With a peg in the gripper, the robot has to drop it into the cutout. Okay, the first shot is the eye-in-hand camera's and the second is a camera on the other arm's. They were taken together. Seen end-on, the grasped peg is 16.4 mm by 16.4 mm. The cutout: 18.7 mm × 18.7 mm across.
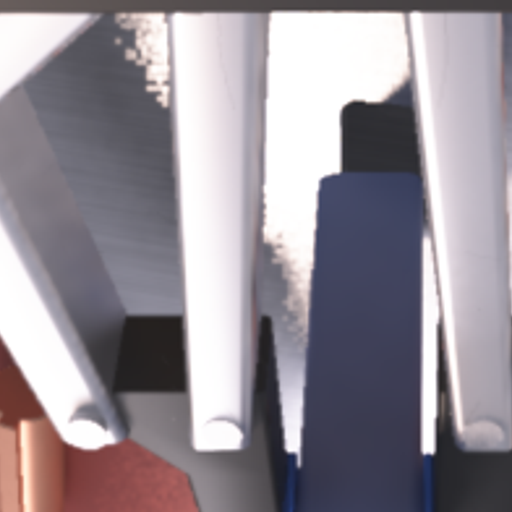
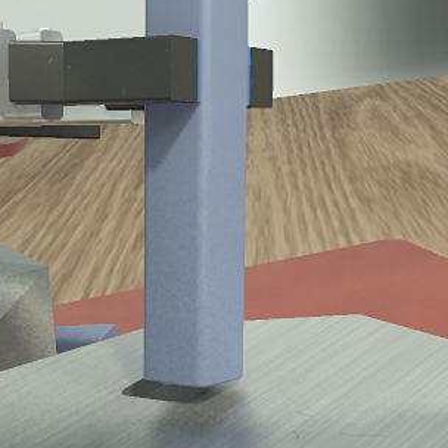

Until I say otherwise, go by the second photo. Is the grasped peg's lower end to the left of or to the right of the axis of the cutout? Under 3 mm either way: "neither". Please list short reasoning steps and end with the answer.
Leading end at (193, 378), cutout at (173, 383)
Gap along the axis ≈ 3.3 mm
Pushed straight in, it lands at (195, 393)
Its miss has a component of 20.0 px to the right
Scale that way ≈ 4.61 px/mm
Offset = 20.0 / 4.61 = 4.3 mm
=> Right
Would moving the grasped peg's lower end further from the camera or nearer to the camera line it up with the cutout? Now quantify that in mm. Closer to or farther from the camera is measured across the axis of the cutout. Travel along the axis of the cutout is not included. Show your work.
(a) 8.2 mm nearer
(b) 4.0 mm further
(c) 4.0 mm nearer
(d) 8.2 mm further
The second photo: leading end at (193, 378), cutout at (173, 383)
The first photo: leading end at (370, 214), cutout at (398, 159)
Let g be the gap along the axis, d the offset away from the second photo's camera, and s the offset to the right in the second photo
s ≈ 4.3 mm
In the second photo it looks 0.4 mm out along the axis: 0.94 g + 0.34 d = 0.4
In the first photo it looks 9.3 mm out along the axis: 0.61 g - 0.65 d + 0.45 s = 9.3
Solving: g = 3.4 mm, d = -8.2 mm
=> d
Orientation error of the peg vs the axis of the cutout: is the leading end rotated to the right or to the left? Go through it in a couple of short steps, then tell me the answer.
Leading end at (193, 378)
50 mm back along its center line: (195, 140)
If it were straight, that would be at (160, 145)
The difference has a component of 36.8 px to the right
At about 4.91 px/mm, that's 36.8 / 4.91 = 7.5 mm
Its tail end leans asin(7.5 / 50) = 9° that way, so its leading end points to the left
=> Left
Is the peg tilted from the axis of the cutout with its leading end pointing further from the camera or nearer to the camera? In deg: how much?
Nearer, 9 degrees
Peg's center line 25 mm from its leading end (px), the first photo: (367, 325)
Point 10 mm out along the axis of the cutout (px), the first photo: (383, 199)
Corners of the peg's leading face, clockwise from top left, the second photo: (142, 379), (185, 369), (243, 377), (202, 388)
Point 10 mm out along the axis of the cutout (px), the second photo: (167, 340)
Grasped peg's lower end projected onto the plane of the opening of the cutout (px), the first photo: (375, 201)
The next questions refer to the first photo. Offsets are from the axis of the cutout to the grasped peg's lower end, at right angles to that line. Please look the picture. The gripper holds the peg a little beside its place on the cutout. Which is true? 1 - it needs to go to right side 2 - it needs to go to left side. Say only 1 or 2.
1
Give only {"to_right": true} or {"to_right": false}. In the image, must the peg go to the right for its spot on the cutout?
{"to_right": true}
